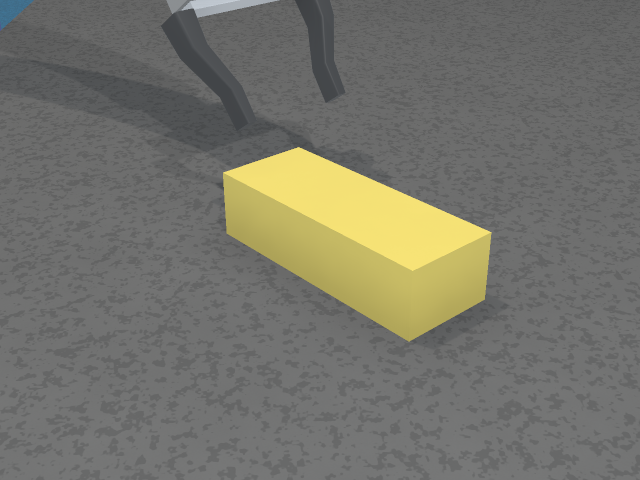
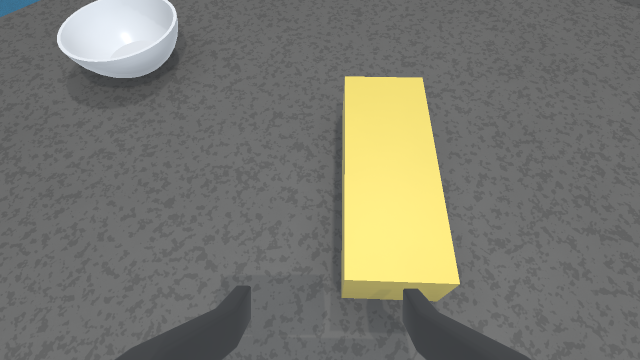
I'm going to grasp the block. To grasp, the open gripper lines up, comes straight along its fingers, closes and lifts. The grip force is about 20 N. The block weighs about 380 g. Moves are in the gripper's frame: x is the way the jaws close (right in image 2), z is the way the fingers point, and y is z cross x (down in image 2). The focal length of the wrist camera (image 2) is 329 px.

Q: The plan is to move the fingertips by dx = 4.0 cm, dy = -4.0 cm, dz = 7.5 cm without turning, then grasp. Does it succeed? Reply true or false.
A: true

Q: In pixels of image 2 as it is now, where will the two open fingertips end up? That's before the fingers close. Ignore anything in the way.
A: (334, 201) and (438, 202)

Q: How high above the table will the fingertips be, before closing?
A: 2.2 cm

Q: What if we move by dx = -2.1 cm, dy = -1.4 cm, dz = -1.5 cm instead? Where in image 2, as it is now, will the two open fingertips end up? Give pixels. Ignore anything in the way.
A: (193, 284) and (360, 286)

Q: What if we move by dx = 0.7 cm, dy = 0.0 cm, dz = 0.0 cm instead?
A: (265, 303) and (417, 306)
